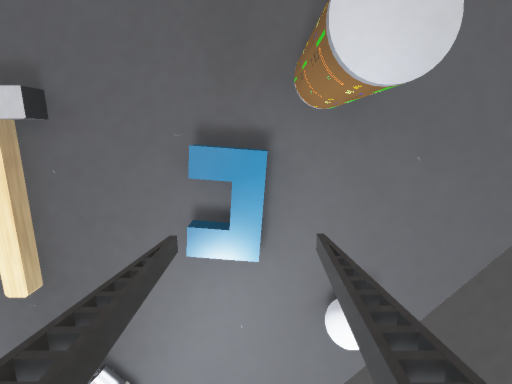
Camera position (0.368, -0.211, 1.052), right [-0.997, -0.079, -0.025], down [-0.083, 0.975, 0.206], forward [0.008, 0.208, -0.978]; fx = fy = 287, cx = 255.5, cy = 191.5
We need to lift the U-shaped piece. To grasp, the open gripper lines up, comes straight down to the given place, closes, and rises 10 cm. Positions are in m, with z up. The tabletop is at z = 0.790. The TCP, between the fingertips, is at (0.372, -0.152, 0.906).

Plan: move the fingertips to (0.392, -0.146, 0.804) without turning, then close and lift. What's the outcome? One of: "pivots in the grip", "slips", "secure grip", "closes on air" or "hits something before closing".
secure grip

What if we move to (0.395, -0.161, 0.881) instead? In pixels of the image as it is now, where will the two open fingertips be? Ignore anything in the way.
(152, 210) and (273, 209)

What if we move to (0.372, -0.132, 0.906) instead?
(176, 277) and (311, 276)
